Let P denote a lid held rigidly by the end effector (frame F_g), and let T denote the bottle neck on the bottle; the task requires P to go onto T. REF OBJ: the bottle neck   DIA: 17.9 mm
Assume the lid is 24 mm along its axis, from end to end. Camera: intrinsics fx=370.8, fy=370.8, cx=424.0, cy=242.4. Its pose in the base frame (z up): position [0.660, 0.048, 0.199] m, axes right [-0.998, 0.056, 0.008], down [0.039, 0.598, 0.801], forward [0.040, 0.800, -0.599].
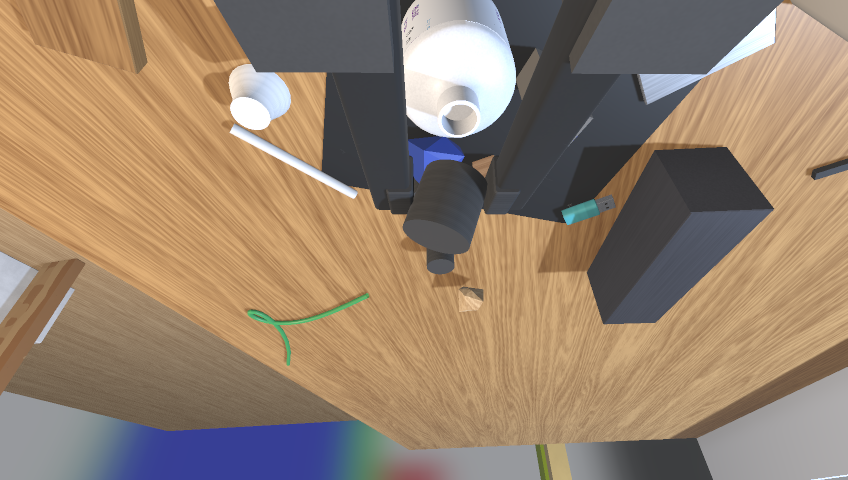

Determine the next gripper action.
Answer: Tilt the lid's back end 21° to the right and 11° nearer to the camera, pivoting on its leading end. Move the lid 3.4 mm to the right and 2.1 mm nearer to the camera. Then slide it straight on.
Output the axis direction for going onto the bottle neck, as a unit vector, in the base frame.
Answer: [0.00, 0.00, -1.00]
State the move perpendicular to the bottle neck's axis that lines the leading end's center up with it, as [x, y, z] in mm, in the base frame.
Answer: [-3.2, -2.4, 0.0]
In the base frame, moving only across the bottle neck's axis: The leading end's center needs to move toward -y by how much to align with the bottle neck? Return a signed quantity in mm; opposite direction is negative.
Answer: 2.4
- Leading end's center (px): (455,180)
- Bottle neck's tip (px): (459,120)
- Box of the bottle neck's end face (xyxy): [437, 100, 480, 138]
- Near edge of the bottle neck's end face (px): (457,101)
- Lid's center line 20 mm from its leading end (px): (439,227)
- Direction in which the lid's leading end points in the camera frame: [0.32, -0.88, 0.36]
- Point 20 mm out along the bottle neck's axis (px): (462,152)
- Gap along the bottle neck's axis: 32.4 mm
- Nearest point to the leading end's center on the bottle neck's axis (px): (465,174)
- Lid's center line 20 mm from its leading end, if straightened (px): (459,222)
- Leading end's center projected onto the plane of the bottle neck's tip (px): (451,125)
